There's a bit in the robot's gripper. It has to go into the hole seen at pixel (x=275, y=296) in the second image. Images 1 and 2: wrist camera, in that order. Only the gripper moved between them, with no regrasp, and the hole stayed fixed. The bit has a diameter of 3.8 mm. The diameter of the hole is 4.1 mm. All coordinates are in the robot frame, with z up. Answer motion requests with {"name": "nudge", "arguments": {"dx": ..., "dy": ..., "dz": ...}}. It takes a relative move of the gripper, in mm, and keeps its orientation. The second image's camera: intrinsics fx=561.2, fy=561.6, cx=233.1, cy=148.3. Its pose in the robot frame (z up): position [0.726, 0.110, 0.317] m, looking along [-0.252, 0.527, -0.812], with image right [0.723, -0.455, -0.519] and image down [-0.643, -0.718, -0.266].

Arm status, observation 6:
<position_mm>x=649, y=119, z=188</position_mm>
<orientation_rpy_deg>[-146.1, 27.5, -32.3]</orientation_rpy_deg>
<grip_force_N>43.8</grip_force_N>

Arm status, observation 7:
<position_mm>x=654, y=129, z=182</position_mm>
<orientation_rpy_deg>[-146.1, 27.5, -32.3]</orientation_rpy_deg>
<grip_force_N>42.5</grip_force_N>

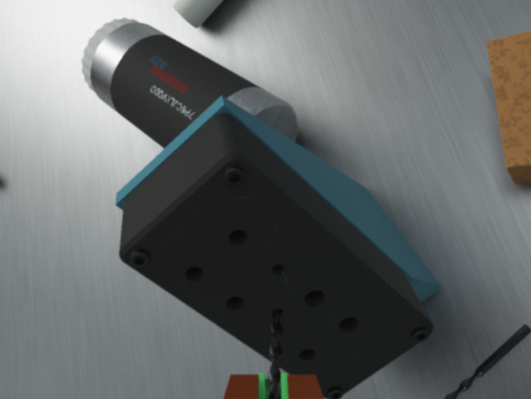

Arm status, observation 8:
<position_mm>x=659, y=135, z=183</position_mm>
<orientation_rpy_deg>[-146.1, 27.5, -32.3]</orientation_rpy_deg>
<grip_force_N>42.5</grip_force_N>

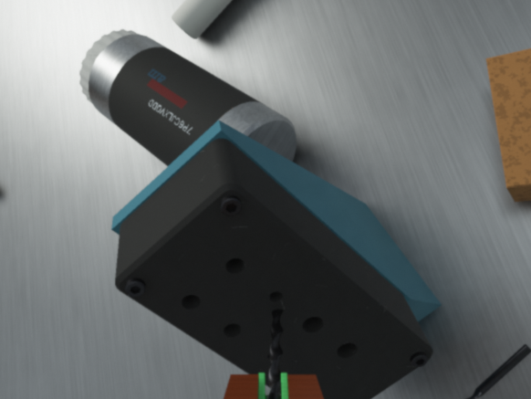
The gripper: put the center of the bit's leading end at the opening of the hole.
{"name": "nudge", "arguments": {"dx": 3, "dy": 3, "dz": 2}}

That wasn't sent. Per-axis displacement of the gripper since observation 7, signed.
x=5, y=6, z=1
